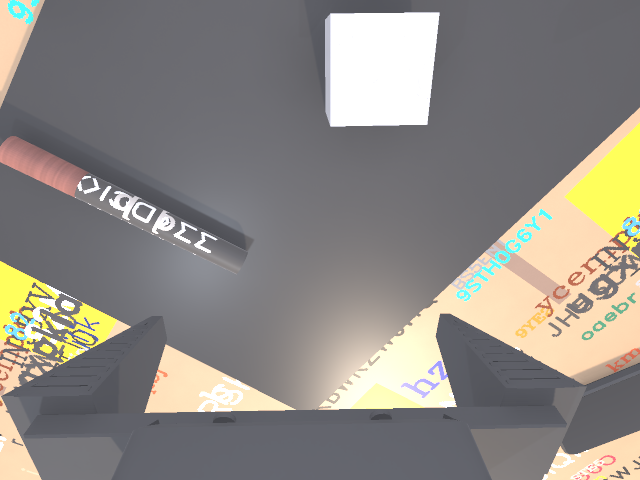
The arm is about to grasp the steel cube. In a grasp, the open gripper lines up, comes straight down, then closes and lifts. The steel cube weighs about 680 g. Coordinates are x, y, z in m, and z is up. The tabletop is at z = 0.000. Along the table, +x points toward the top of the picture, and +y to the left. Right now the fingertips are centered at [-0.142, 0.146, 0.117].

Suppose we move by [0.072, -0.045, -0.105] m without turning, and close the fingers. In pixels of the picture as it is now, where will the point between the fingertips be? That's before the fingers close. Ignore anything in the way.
[389, 78]

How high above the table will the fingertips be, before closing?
0.012 m

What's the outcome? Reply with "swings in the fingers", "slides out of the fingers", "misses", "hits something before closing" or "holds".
holds
